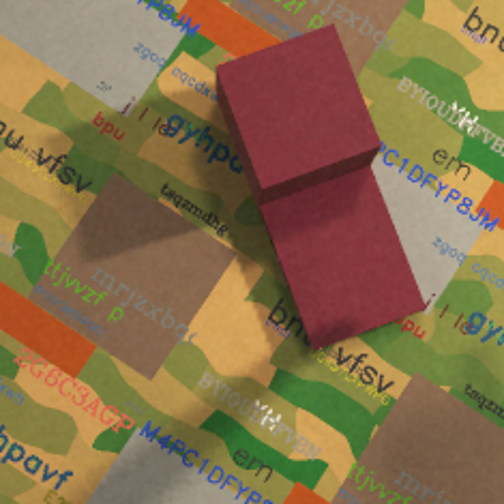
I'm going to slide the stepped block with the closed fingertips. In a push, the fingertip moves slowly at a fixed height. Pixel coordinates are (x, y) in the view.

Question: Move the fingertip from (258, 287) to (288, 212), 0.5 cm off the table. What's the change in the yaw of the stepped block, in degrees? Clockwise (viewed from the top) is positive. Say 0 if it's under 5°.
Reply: -16
